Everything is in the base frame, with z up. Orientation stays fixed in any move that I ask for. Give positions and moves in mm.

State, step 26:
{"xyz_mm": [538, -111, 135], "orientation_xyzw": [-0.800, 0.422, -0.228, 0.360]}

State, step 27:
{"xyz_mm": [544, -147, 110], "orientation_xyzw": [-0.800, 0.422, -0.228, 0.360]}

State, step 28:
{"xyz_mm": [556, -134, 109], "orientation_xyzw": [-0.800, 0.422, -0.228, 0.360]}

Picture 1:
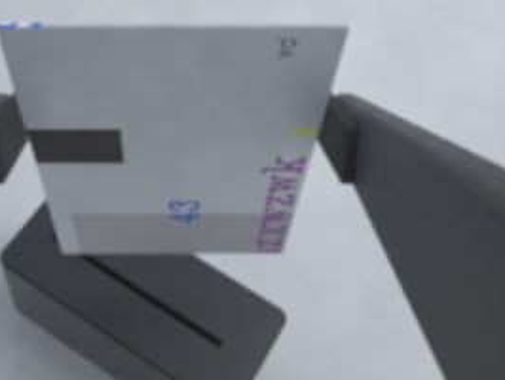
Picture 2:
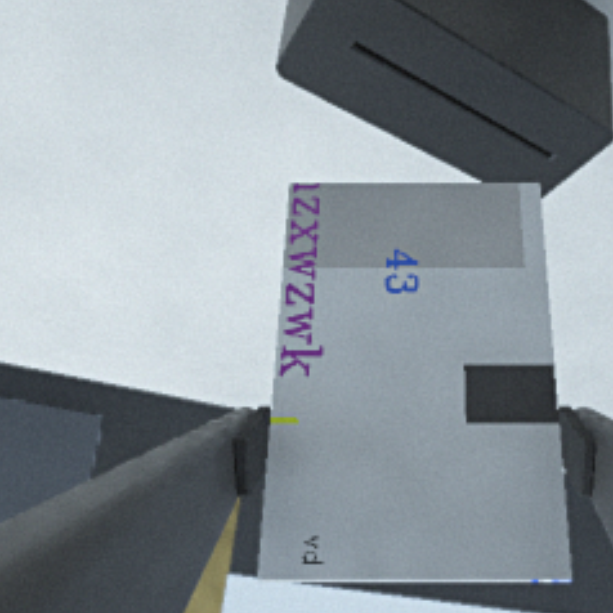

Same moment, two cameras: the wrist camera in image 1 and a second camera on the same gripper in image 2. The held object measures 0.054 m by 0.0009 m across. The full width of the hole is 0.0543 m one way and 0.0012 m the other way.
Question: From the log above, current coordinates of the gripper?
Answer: [556, -134, 109]
